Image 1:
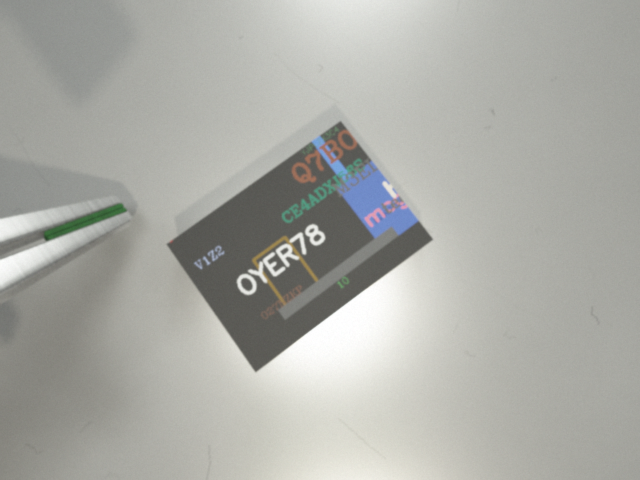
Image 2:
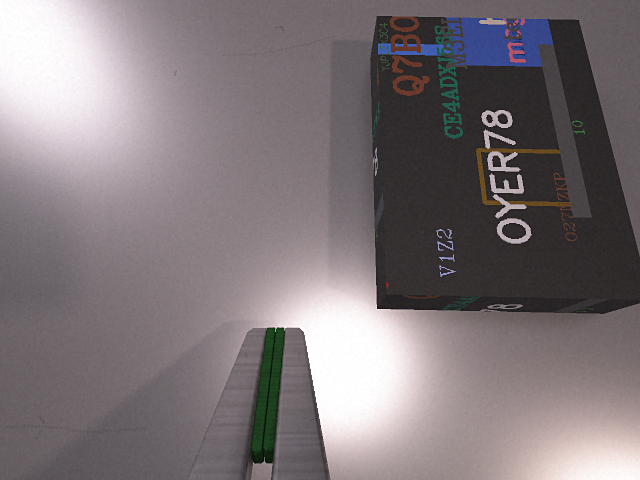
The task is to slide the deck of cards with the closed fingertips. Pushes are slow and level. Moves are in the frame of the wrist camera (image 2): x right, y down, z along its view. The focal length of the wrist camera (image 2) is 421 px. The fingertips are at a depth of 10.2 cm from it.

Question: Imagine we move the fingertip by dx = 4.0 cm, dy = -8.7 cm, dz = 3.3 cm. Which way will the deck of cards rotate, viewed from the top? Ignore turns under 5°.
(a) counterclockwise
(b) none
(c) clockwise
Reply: c

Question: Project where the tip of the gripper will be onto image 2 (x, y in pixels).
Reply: [411, 38]

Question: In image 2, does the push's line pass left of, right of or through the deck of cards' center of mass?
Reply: Left of it
